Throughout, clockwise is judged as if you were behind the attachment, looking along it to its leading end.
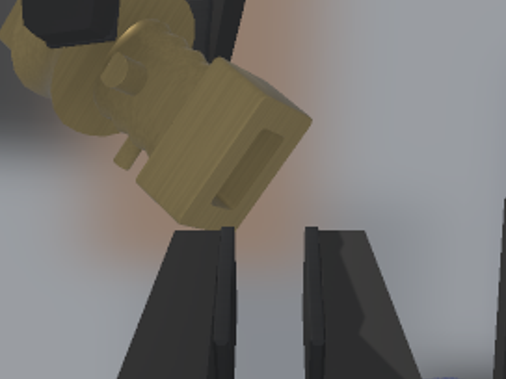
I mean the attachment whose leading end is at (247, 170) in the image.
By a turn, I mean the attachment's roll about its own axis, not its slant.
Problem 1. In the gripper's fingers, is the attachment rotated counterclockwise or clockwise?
clockwise
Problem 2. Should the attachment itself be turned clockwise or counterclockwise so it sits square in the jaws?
counterclockwise
